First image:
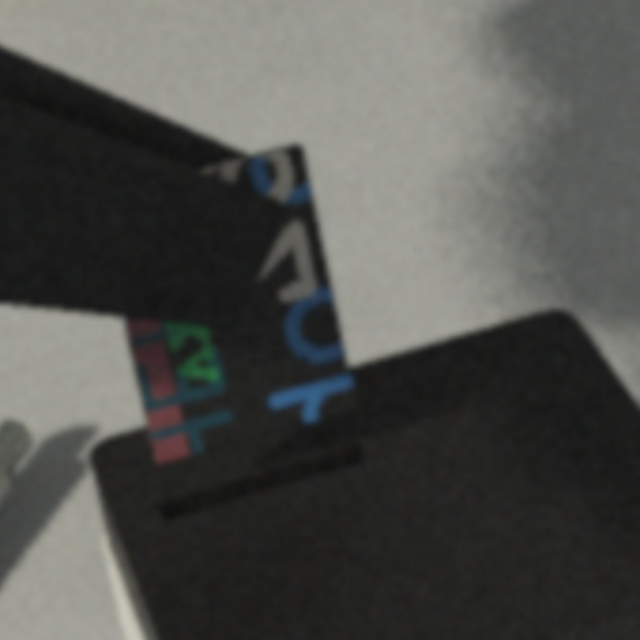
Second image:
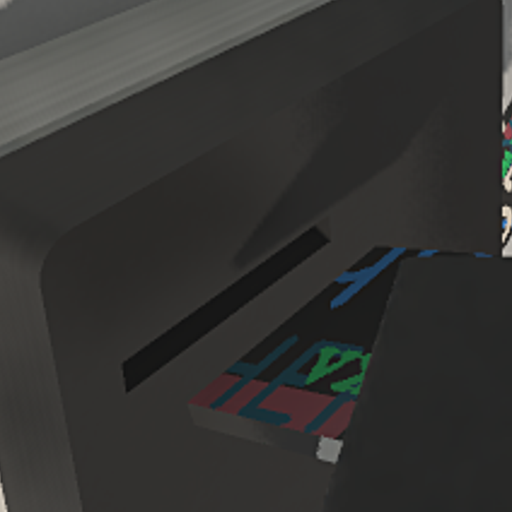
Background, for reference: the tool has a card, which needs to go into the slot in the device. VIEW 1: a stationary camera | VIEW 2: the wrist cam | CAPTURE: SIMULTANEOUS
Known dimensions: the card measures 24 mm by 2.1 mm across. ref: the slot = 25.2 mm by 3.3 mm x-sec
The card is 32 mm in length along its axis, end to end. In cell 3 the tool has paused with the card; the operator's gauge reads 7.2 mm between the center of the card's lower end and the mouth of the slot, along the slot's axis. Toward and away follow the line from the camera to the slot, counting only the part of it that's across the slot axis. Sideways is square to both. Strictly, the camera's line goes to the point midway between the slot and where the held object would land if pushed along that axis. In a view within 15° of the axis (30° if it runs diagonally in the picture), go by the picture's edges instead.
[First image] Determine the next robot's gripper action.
Tilt the card's rear end 2 degrees right and 19 degrees towards the camera, pivoting on its leading end. Then push it straight in.
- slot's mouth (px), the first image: (263, 481)
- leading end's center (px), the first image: (256, 434)
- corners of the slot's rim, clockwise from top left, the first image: (156, 504), (360, 443), (369, 459), (163, 521)
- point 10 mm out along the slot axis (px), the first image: (251, 415)
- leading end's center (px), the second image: (293, 325)
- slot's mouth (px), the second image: (237, 295)
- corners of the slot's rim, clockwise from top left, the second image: (121, 363), (329, 214), (331, 240), (126, 393)
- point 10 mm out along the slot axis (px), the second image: (313, 338)
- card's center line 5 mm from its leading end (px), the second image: (331, 331)
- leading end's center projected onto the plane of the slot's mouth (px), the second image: (239, 295)
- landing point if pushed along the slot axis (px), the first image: (265, 482)
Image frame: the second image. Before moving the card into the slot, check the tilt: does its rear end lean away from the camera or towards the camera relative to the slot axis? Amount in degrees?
towards, 15 degrees
